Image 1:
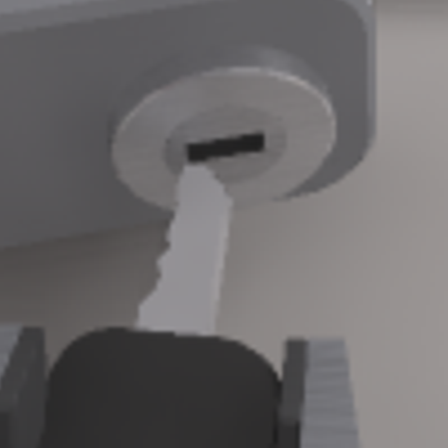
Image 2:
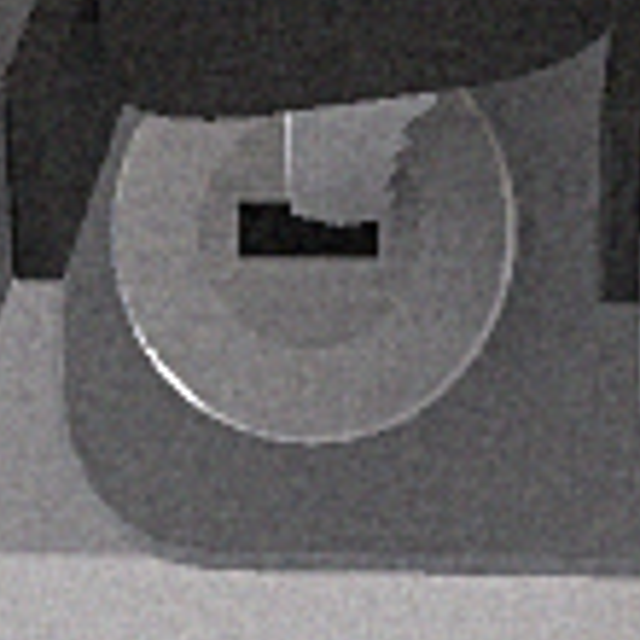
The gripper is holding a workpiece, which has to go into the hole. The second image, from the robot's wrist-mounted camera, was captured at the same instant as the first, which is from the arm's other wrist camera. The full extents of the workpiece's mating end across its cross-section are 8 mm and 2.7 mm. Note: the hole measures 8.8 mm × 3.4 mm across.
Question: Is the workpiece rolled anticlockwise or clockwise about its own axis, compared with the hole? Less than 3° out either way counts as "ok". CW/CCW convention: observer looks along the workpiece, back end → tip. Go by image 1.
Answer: Anticlockwise
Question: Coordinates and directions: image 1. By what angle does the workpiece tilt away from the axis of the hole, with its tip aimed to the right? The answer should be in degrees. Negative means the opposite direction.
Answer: 19
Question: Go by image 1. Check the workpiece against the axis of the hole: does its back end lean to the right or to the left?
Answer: Left
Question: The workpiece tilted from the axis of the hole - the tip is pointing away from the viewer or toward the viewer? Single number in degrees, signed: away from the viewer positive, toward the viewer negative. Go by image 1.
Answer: -23
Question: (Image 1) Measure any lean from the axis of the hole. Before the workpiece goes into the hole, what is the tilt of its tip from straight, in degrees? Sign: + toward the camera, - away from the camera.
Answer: +23°
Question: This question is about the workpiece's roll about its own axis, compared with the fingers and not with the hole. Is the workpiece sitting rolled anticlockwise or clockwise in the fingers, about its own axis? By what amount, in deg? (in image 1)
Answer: Anticlockwise, 13°
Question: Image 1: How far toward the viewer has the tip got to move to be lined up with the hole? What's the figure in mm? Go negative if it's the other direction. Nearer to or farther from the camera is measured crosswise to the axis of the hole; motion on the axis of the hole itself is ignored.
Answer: 1.5
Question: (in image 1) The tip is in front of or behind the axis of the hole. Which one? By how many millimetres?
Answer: Behind, 1.5 mm
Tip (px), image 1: (199, 168)
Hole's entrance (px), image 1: (225, 147)
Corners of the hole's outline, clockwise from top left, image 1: (185, 144), (263, 131), (265, 150), (188, 163)
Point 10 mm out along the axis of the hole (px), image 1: (240, 218)
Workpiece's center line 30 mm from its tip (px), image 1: (160, 433)
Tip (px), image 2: (357, 202)
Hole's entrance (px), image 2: (309, 230)
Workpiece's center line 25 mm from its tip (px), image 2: (362, 25)
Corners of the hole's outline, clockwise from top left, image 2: (239, 201), (379, 200), (379, 258), (239, 259)
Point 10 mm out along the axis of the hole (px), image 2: (247, 234)
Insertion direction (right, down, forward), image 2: [0.19, 0.07, 0.98]
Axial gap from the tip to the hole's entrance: 1.0 mm
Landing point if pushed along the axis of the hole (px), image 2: (363, 201)
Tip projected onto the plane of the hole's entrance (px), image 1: (197, 161)
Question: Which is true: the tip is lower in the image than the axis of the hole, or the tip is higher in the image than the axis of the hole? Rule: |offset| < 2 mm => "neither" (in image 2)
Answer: neither
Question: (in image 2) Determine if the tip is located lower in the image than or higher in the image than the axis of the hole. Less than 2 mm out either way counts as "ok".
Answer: ok
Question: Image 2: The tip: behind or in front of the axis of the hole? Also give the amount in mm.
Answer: In front, 3.4 mm
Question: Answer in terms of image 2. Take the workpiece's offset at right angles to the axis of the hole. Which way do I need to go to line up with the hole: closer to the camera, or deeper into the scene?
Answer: Deeper into the scene.
